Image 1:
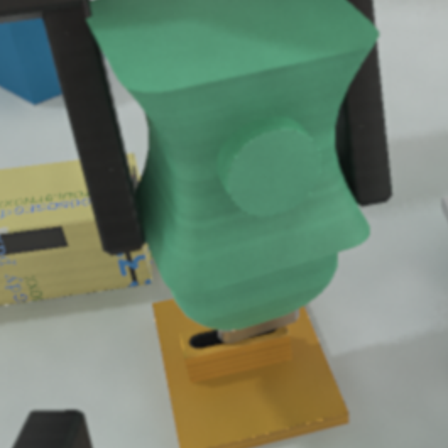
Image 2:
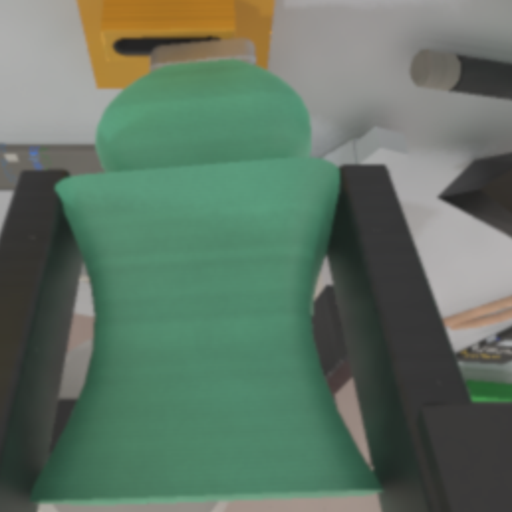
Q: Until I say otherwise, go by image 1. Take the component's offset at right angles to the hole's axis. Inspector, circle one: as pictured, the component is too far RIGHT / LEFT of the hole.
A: Right
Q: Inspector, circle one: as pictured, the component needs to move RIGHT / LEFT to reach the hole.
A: Left
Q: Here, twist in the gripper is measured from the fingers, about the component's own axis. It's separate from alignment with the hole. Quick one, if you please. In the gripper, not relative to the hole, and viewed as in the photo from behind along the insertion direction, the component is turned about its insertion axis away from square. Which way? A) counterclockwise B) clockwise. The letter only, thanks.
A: A
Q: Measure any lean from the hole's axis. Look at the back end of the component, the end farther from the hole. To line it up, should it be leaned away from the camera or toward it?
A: Away
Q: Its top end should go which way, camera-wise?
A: Away from the camera.
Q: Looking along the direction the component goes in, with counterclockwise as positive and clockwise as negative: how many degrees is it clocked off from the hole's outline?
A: 8°
